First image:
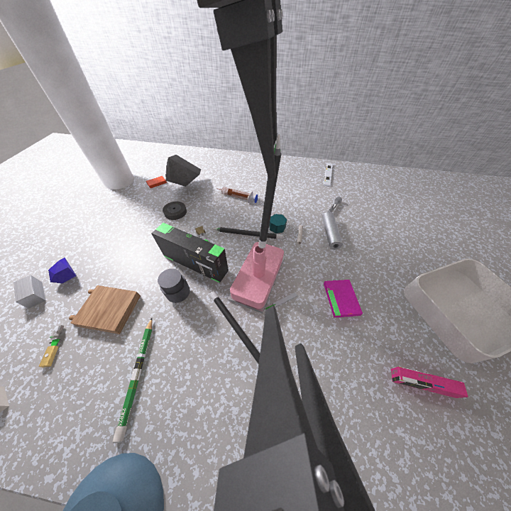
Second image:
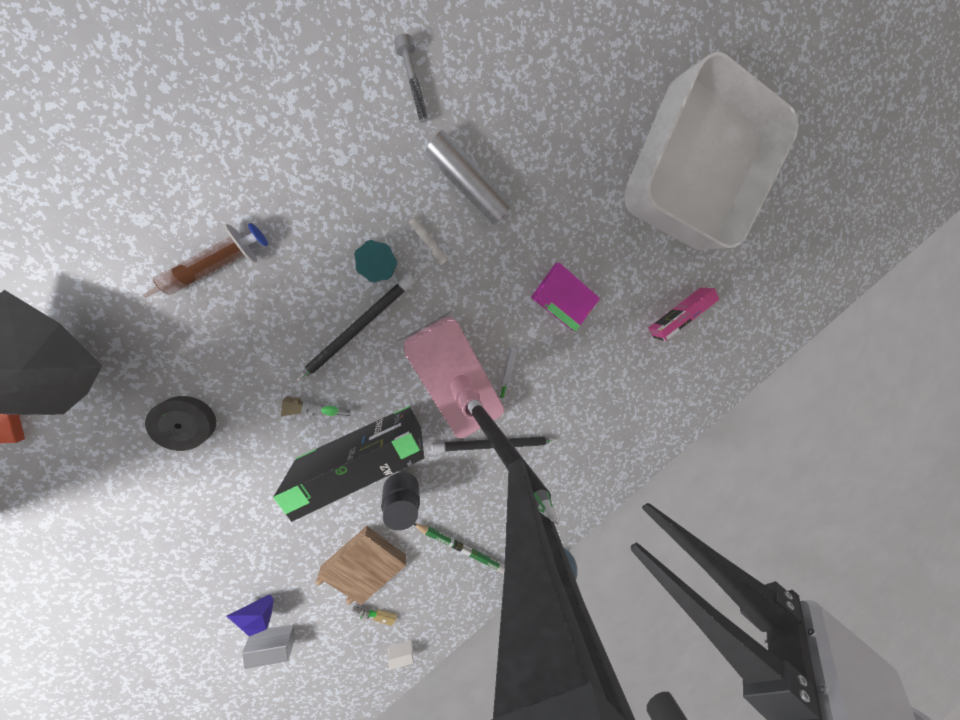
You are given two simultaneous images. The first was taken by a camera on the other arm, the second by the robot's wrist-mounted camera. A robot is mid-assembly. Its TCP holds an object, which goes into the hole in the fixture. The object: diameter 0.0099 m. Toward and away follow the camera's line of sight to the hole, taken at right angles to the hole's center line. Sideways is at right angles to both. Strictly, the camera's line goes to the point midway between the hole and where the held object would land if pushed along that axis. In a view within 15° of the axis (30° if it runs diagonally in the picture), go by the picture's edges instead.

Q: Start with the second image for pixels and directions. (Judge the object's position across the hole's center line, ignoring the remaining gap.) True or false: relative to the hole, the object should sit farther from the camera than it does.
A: True
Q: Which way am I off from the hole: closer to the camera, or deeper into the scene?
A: Closer to the camera.
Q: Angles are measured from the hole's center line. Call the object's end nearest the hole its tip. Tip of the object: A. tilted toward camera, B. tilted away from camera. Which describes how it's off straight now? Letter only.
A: B
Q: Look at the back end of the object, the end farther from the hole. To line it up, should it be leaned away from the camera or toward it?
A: Away
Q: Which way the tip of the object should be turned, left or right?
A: It should be turned to the right.
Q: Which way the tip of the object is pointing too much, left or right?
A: It points too much to the left.
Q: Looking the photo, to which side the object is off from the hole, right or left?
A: Right
